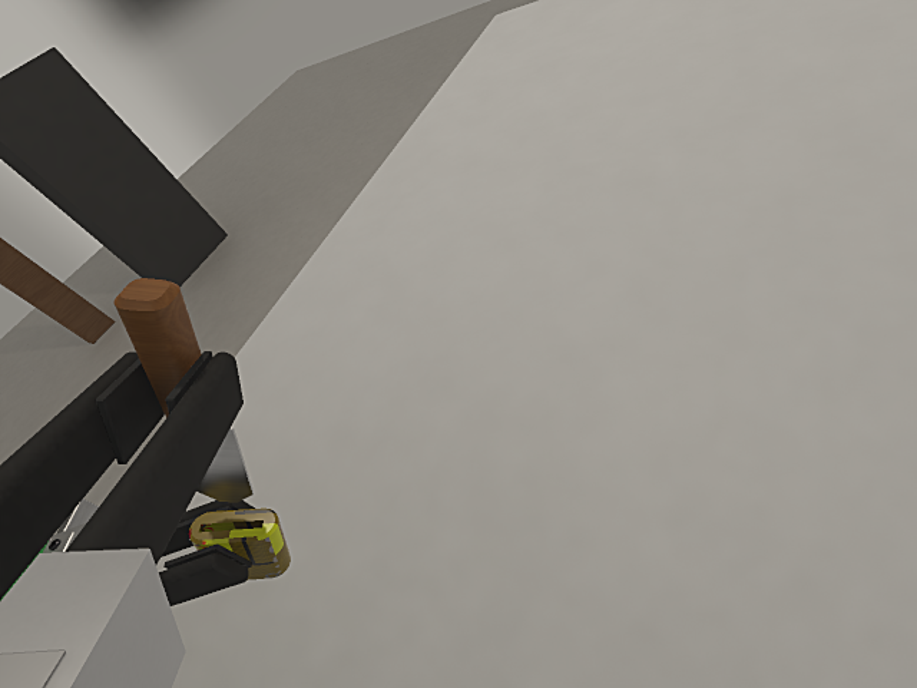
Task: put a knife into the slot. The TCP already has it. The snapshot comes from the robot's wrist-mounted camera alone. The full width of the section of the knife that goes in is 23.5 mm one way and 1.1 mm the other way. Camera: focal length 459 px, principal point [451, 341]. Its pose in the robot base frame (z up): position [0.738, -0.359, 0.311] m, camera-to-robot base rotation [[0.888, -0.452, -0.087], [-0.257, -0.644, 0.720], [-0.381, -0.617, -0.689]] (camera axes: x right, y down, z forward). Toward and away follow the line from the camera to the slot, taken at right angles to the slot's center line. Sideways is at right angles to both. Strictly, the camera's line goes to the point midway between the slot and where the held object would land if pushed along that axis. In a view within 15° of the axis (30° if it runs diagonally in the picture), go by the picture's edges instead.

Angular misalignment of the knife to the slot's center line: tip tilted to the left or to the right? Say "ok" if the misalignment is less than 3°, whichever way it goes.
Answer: ok
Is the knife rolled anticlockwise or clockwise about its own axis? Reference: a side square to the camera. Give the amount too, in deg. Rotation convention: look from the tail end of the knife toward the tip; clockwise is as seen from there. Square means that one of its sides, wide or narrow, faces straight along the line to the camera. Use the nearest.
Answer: 36° clockwise
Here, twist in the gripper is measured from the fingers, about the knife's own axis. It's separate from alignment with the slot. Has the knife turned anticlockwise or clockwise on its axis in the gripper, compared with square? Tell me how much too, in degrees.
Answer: 5° clockwise
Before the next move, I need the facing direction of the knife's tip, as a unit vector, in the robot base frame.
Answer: [-0.50, 0.03, -0.87]
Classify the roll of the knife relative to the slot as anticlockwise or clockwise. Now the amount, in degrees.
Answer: 7° clockwise
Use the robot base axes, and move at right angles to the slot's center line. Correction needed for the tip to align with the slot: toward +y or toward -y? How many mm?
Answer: 6.7 mm -y
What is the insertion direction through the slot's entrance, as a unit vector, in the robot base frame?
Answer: [-0.47, 0.00, -0.88]
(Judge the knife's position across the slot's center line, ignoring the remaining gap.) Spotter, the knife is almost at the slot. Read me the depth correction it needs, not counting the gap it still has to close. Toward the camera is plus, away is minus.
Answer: +6.1 mm
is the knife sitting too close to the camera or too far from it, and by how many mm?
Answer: too far from the camera, 6.1 mm
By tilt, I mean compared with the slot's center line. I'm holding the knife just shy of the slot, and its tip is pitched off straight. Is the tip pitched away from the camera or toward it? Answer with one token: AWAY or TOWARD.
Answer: AWAY
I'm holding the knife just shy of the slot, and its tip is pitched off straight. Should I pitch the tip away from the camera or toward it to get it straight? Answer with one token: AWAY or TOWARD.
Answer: TOWARD
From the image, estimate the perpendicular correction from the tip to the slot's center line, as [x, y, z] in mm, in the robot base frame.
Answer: [-0.1, -6.7, 0.1]
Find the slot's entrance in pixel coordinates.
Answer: [231, 526]
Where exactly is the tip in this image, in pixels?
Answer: [228, 501]
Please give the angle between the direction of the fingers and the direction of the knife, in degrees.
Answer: 75
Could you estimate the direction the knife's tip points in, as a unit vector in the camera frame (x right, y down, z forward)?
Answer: [-0.12, 0.74, 0.66]
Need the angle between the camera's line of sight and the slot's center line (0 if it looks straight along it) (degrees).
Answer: 33
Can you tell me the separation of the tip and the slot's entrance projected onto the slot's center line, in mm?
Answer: 8.8
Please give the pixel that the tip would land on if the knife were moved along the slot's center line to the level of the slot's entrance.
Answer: [233, 511]
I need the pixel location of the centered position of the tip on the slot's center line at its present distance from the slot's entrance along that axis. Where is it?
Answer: [226, 515]
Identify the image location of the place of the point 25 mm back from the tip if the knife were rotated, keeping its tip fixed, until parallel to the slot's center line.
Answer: [214, 468]
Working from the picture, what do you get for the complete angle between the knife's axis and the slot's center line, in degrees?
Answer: 2
